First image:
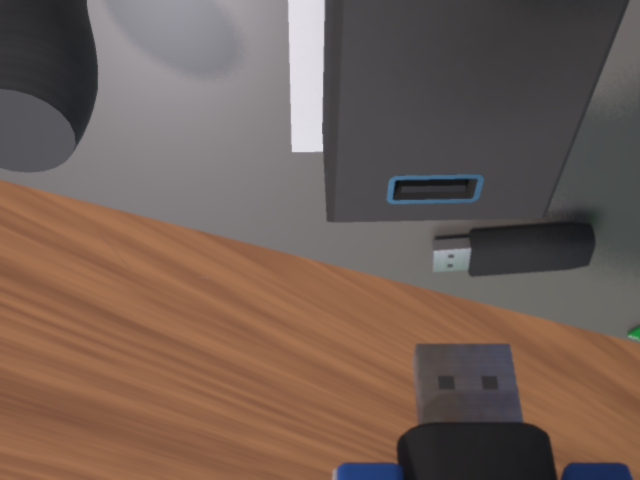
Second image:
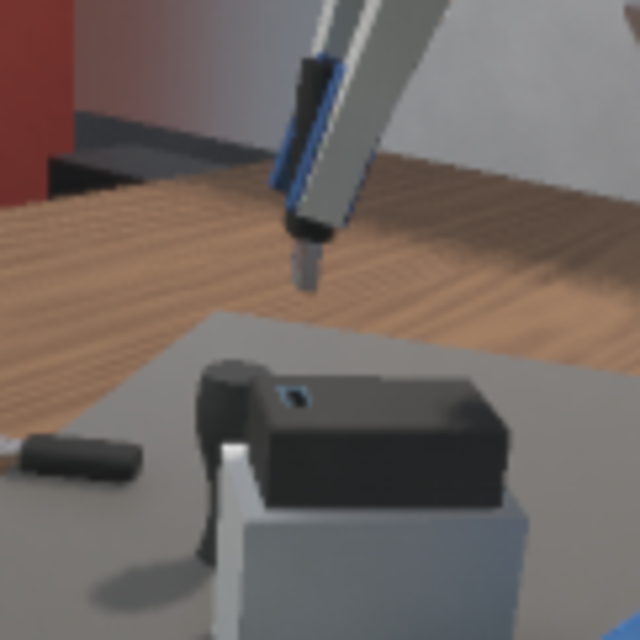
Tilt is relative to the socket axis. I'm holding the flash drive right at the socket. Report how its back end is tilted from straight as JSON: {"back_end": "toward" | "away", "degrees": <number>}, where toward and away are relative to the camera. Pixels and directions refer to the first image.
{"back_end": "toward", "degrees": 2.8}
